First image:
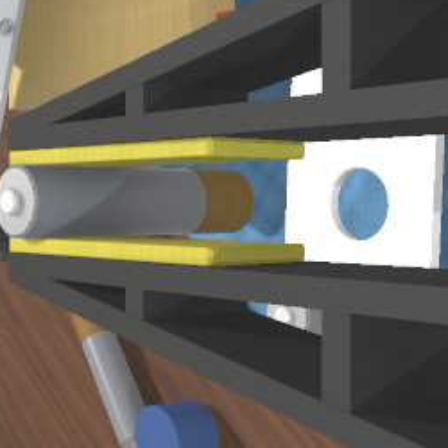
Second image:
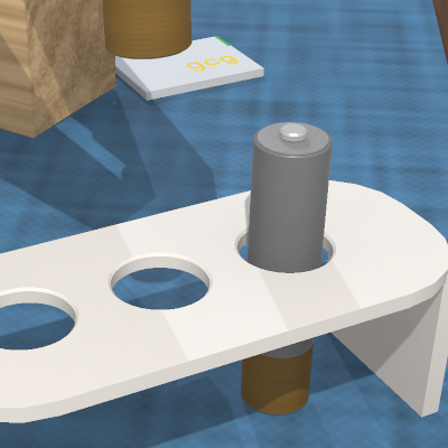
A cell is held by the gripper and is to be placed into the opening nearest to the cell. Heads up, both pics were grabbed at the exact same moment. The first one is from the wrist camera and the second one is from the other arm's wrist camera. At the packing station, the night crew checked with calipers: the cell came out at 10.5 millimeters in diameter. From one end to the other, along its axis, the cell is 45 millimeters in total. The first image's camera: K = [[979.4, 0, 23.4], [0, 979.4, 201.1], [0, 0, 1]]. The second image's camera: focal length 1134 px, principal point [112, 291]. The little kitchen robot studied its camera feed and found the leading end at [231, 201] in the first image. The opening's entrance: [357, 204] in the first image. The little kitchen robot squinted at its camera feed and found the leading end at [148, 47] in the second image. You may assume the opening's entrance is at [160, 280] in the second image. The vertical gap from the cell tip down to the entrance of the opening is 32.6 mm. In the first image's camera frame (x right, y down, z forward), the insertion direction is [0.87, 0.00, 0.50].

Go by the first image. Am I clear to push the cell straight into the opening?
Not yet. Tilt the cell's tail end 5° away from the viewer, pivoting on its leading end. Move the cell 2.2 mm away from the viewer. Then push it straight in.
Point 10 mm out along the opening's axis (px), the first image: [318, 204]
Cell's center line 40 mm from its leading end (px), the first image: [37, 201]
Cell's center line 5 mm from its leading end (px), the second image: [146, 6]
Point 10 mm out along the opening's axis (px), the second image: [160, 216]
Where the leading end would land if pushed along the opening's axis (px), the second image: [149, 273]
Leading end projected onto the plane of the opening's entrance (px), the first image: [366, 202]
